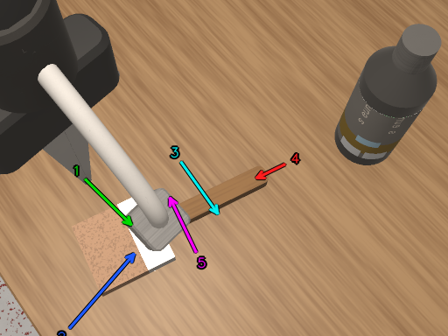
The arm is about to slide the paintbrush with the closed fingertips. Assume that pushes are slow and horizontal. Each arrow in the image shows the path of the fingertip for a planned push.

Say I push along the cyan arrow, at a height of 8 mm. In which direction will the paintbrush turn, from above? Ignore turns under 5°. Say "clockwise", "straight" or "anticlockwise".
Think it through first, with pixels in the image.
The push goes from (181, 162) to (217, 213).
In the image, it goes mostly down.
The center of mass is at (154, 228).
The push's line passes right of the center of mass.
Pushing down, right of the center of mass, turns it clockwise.
Answer: clockwise
